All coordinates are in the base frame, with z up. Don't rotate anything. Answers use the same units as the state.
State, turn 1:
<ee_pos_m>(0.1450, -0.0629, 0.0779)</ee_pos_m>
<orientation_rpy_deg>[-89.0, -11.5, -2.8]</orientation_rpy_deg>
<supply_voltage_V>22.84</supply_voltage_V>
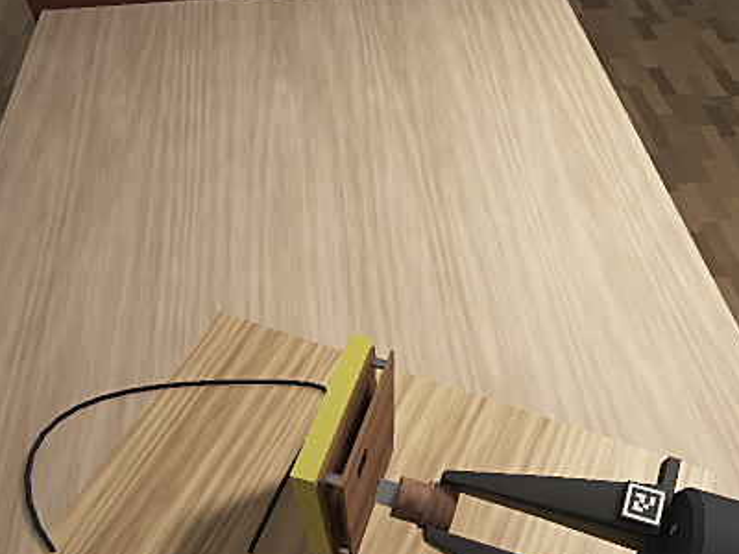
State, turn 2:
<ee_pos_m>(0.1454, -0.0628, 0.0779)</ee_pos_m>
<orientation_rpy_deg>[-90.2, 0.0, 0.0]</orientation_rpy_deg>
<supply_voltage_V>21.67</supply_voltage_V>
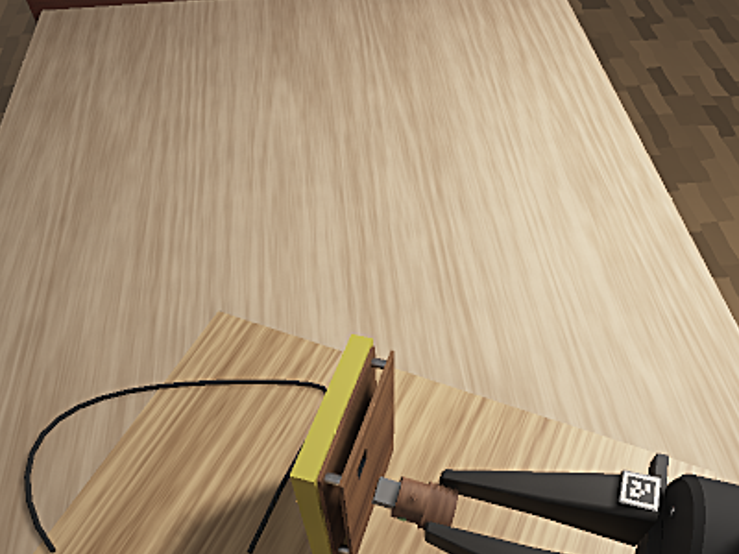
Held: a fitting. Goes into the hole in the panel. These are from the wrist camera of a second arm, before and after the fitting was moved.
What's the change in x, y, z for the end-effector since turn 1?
(0.0004, 0.0001, 0.0000)
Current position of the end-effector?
(0.1454, -0.0628, 0.0779)
